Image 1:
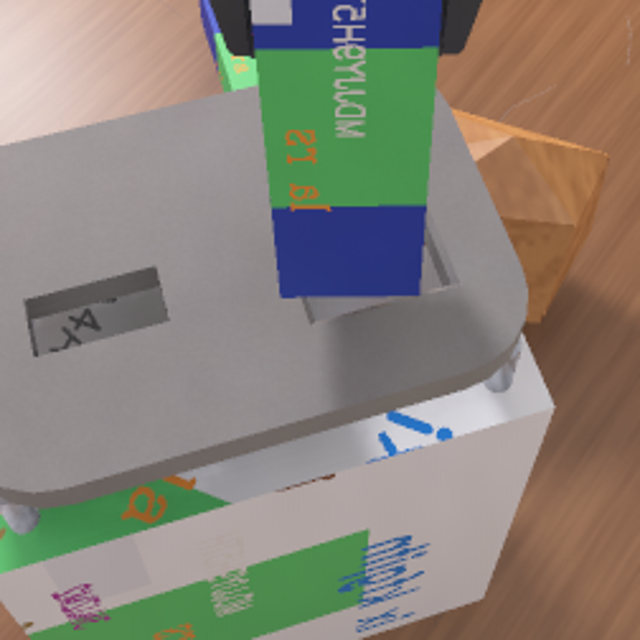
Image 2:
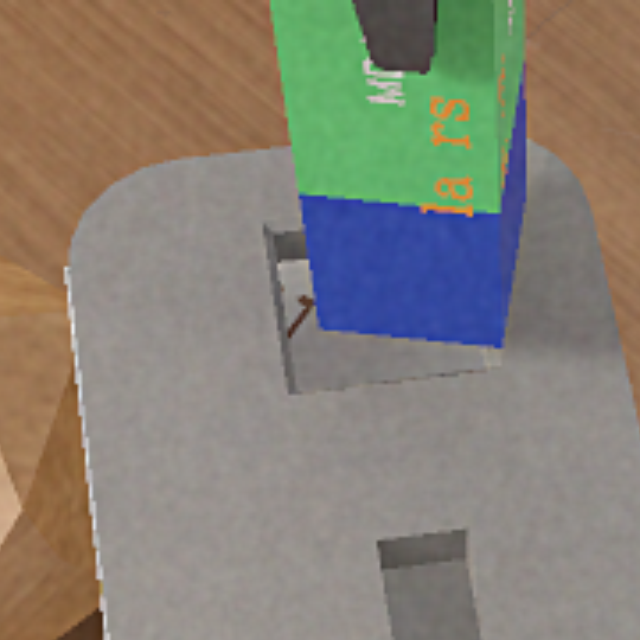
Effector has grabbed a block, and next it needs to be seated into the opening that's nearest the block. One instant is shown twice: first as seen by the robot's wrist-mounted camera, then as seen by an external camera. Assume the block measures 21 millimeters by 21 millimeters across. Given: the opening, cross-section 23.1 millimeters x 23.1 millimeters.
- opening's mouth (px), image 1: (362,240)
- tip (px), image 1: (349,238)
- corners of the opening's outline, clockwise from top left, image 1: (275,200), (405,167), (452,281), (315,318)
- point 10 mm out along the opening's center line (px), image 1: (363,207)
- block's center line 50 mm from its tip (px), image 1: (346,16)
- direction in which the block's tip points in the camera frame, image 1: [0.01, 0.60, 0.80]
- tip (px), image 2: (424,263)
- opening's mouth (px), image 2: (380,294)
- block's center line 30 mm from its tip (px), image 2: (410,85)
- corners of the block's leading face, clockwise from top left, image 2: (348,180), (526,198), (502,349), (319,330)
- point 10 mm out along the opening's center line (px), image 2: (377,240)
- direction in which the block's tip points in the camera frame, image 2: [0.01, 0.38, 0.93]
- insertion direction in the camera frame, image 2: [-0.02, 0.39, 0.92]
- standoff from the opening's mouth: 10.0 mm
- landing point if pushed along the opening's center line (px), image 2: (424,316)
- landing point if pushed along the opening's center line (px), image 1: (348,270)
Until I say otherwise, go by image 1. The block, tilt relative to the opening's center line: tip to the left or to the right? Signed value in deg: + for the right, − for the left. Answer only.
1
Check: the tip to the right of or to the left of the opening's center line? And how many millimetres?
left, 2.1 mm
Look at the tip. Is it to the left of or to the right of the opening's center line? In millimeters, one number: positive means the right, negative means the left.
-2.1
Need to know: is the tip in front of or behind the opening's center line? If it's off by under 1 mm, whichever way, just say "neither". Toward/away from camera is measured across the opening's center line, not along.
in front
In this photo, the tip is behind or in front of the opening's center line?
in front
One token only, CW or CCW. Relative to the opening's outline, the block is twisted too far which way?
CW
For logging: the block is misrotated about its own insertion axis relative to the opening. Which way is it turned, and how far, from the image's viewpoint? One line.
clockwise 17 degrees
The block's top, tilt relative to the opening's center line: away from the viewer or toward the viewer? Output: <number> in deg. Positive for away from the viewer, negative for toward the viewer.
2
